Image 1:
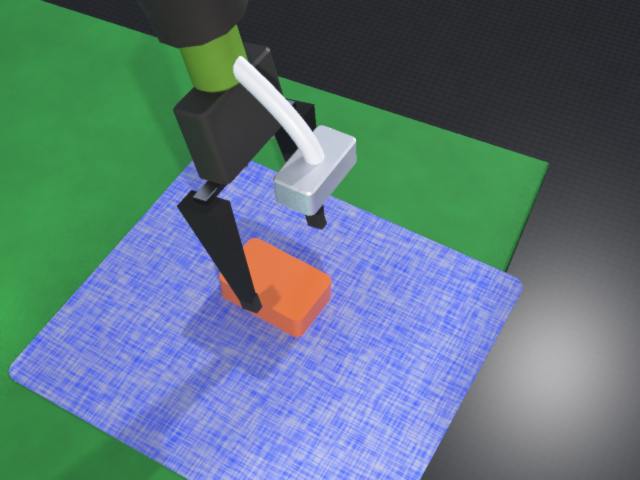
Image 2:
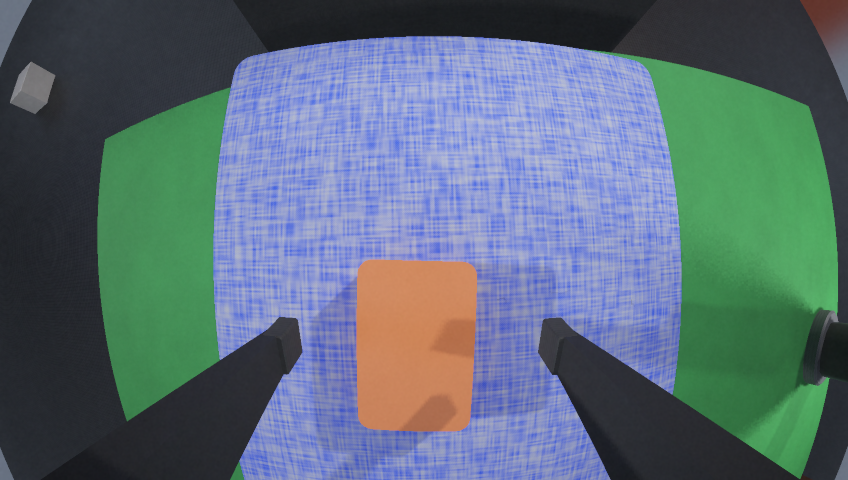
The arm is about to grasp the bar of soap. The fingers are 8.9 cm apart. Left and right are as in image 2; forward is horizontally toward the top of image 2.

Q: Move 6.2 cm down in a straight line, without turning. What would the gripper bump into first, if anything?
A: The table
